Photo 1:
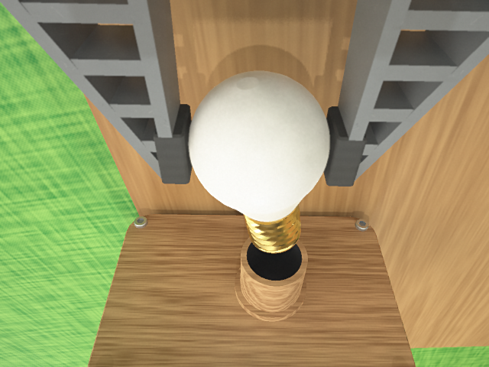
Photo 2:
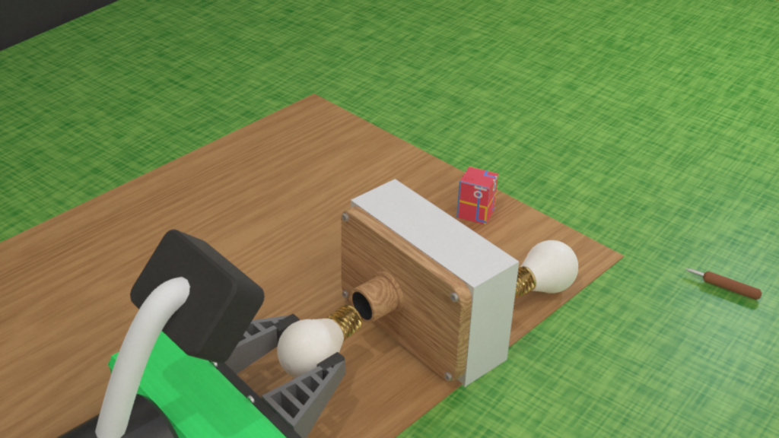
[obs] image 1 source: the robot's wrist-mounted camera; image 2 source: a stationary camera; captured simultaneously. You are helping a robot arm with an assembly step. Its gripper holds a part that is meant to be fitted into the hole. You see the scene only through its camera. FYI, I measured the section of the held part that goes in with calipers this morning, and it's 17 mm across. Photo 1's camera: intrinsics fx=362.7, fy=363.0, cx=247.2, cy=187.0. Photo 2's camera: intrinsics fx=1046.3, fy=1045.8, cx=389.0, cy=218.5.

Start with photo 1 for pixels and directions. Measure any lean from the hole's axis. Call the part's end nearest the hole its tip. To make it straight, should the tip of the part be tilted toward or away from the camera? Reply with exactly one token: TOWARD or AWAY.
TOWARD
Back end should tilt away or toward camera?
away
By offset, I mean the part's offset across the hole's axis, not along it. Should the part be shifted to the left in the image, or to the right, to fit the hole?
It should be shifted to the right.
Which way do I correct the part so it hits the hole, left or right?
right
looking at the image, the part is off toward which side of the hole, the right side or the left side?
the left side
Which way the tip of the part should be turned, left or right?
It should be turned to the left.
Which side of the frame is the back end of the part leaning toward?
Left
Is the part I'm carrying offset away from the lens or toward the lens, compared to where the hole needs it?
It's offset away from the lens.
